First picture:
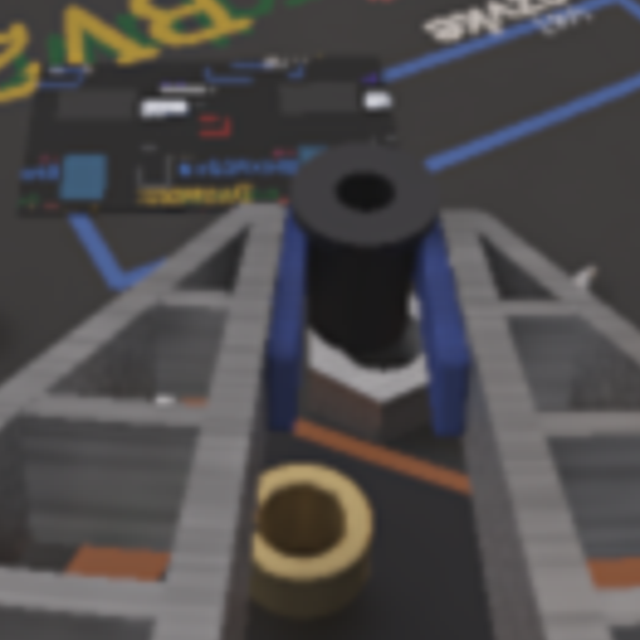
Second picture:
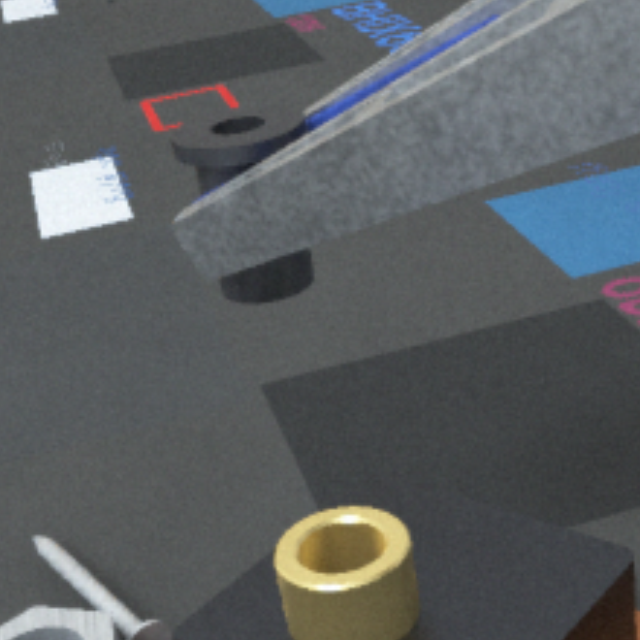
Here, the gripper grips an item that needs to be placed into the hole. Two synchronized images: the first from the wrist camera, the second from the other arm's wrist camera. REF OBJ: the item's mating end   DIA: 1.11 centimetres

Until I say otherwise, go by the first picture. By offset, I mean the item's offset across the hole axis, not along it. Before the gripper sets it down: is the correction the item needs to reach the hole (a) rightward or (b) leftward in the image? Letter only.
b
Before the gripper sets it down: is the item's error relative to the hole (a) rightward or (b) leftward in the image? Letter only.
a
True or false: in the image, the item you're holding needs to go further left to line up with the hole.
True
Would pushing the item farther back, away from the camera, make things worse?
Yes
